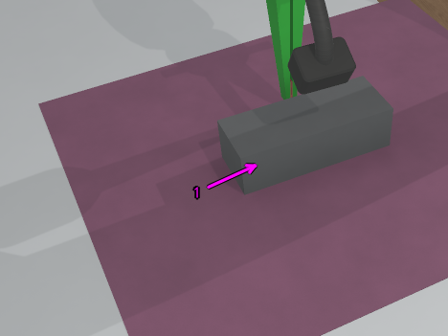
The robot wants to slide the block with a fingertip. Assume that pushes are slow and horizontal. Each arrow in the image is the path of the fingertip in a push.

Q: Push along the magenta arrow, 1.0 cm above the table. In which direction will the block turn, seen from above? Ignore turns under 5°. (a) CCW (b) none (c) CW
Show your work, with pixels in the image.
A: The push goes from (208, 187) to (254, 165).
In the image, it goes mostly right.
The center of mass is at (305, 133). Projected to the push's height, it's at (306, 142).
The push's line passes through the center of mass.
Pushing right, through the center of mass, slides it with almost no turn.
Answer: b
